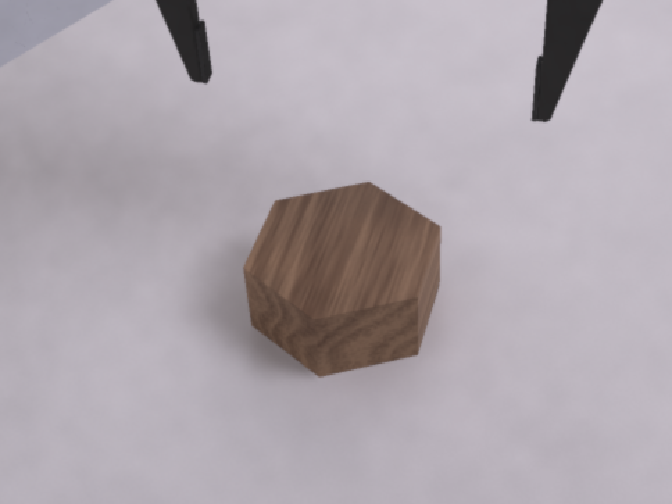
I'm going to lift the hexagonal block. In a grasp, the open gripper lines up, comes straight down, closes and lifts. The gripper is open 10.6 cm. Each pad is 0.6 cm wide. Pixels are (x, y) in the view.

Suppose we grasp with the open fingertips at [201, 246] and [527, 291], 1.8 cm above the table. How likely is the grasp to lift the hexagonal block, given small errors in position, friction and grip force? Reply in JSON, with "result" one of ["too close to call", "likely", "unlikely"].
{"result": "likely"}
